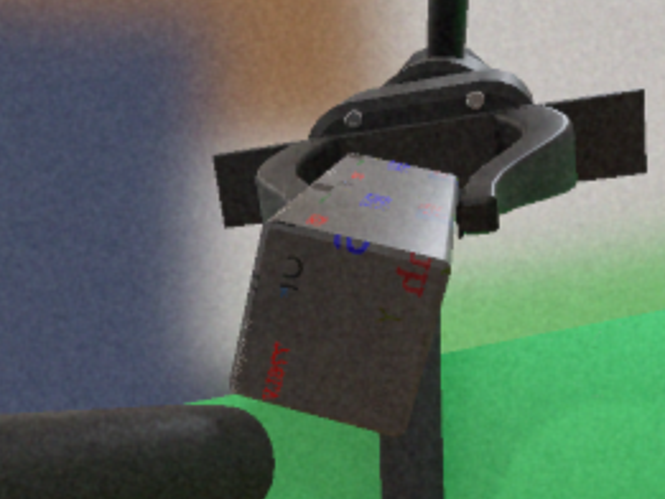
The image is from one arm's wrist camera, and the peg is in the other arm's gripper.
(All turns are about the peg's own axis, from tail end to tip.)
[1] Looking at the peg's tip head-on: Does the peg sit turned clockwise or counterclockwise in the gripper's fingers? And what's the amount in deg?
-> 21° clockwise
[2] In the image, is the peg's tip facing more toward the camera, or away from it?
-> toward
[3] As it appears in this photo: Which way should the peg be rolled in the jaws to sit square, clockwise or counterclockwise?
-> counterclockwise
